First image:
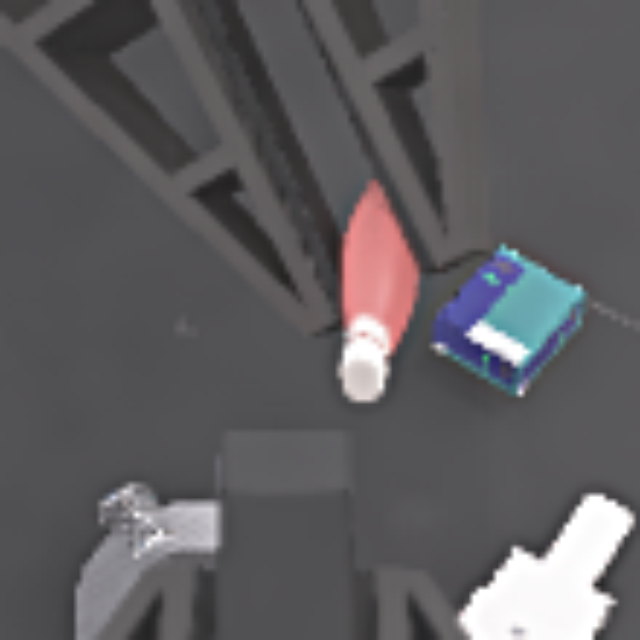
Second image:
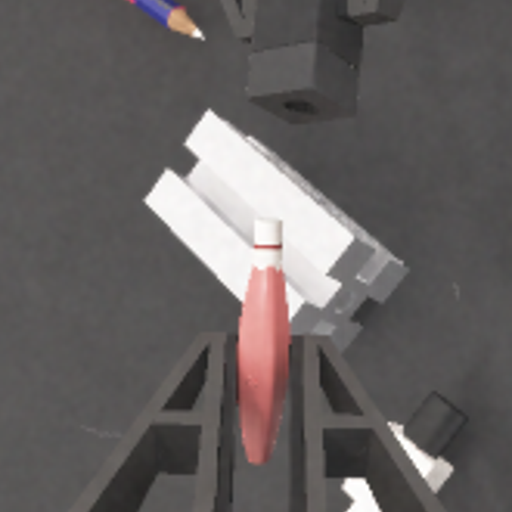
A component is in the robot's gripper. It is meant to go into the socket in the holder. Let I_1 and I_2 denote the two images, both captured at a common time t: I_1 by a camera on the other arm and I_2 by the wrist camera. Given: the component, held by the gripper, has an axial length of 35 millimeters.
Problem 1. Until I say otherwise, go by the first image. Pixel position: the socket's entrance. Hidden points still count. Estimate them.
[285, 475]
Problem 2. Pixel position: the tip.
[361, 380]
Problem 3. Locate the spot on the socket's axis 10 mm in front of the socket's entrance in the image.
[286, 379]
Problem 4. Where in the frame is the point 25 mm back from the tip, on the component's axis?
[386, 236]
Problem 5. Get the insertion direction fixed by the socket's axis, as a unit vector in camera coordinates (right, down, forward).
[-0.01, 0.85, -0.53]
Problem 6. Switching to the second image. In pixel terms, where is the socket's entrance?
[301, 107]
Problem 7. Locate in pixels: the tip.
[269, 220]
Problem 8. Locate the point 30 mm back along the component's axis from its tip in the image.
[260, 428]
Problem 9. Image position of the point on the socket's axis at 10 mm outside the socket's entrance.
[294, 183]
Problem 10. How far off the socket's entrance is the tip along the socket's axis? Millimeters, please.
14 mm
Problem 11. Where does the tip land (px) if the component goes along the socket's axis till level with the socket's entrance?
[278, 123]
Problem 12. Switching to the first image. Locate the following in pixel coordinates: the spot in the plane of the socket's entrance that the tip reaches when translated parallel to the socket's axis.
[364, 507]
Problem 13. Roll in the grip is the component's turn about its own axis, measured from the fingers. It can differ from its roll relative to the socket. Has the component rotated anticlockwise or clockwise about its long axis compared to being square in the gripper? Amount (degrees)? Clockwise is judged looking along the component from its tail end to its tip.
Hard to tell from this view: probably between 11° anticlockwise and 44° anticlockwise. A closer look or another angle would help.
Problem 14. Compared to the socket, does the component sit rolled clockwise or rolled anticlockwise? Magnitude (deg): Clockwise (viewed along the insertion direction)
Hard to tell from this view: probably between 18° clockwise and 15° anticlockwise. A closer look or another angle would help.
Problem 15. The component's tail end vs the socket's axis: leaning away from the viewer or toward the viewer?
away
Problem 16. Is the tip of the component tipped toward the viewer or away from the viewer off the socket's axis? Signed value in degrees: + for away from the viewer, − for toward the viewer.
-16
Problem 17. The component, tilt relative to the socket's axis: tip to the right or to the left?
left
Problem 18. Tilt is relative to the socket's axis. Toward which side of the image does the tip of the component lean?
Left
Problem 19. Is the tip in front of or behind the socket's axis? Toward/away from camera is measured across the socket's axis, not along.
behind
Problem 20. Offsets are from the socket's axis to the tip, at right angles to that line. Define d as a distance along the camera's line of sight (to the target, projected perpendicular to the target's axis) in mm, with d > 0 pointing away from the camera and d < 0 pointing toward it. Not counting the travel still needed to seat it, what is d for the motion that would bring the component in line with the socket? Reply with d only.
-4
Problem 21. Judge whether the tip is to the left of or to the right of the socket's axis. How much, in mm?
right, 6 mm
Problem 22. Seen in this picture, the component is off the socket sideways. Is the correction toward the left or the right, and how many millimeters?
Toward the left, 6 mm
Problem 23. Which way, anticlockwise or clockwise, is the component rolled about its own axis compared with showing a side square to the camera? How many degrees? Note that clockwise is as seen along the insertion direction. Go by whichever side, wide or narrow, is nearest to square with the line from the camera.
Unclear from this view: somewhere between 50° clockwise and 12° clockwise. A closer look or another angle would help.
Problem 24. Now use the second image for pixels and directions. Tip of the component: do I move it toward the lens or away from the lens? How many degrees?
Away from the lens, 17°
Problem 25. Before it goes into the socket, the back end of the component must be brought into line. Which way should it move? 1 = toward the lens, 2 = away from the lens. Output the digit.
1
